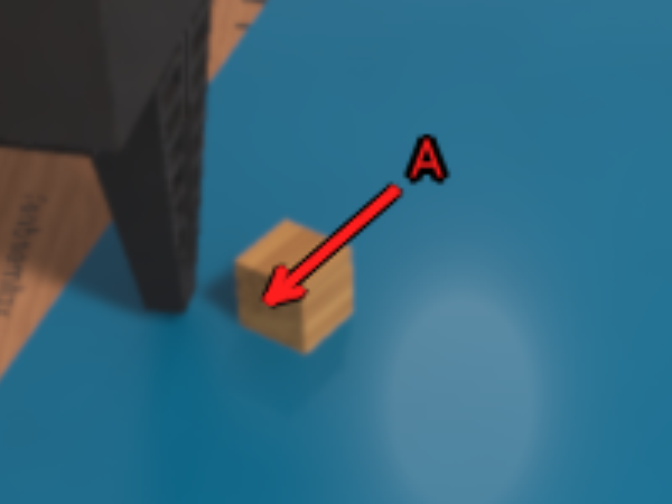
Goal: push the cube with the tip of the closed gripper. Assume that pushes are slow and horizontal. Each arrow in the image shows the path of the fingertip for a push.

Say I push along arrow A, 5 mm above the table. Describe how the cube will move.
It slides, and turns counterclockwise by about 30° (seen from above).
